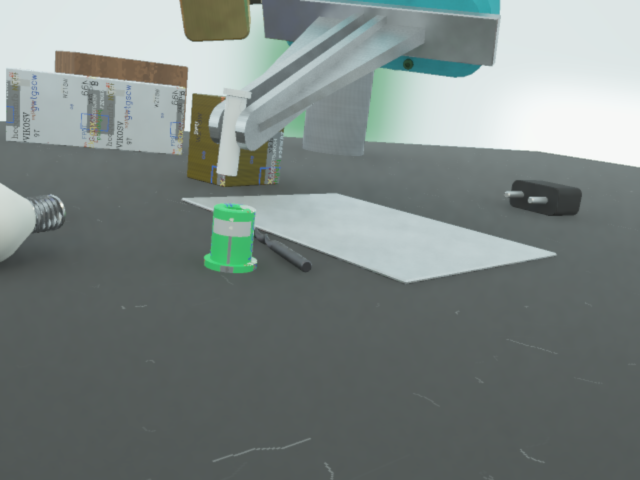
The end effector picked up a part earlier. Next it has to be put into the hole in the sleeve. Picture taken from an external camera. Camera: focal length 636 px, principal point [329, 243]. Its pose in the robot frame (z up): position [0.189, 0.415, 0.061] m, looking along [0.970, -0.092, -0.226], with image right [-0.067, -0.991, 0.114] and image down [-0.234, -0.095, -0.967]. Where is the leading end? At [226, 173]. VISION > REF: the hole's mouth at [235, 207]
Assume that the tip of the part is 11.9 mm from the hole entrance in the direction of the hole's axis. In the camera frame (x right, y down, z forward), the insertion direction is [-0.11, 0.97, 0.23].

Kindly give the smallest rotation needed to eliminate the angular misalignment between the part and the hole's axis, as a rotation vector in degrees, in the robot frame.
[-3, -1, 0]

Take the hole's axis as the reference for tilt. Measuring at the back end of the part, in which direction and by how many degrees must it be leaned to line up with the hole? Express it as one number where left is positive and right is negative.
+3°

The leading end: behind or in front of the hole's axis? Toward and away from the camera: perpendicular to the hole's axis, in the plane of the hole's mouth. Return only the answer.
in front

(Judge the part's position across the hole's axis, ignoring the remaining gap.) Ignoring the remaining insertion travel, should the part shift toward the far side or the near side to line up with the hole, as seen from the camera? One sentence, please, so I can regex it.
It should shift toward the far side.

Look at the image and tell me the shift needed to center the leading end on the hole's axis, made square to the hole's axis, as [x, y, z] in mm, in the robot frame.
[6.0, -3.2, 0.0]

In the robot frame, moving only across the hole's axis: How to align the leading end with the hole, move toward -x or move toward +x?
+x

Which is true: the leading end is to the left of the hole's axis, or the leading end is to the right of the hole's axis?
left

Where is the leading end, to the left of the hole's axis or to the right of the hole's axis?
left

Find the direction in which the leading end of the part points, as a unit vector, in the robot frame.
[-0.02, 0.05, -1.00]
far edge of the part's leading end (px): [226, 172]
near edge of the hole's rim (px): [235, 209]
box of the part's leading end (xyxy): [216, 172, 236, 175]
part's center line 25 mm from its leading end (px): [236, 96]
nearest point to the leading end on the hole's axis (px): [237, 172]
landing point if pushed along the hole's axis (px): [223, 209]
